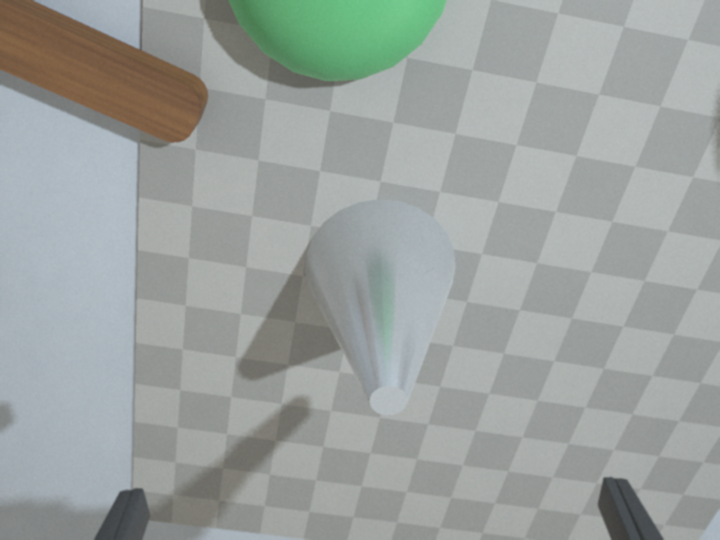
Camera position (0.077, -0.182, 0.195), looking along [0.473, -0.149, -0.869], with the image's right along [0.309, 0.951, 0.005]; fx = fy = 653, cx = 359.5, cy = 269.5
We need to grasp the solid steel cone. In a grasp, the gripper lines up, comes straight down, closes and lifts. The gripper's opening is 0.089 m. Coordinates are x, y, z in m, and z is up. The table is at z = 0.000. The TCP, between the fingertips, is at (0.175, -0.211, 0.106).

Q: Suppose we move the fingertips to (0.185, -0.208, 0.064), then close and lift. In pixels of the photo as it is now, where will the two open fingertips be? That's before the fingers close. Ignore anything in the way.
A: (219, 395) and (563, 386)

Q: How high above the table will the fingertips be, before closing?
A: 0.064 m

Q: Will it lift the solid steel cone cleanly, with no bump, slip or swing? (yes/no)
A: yes
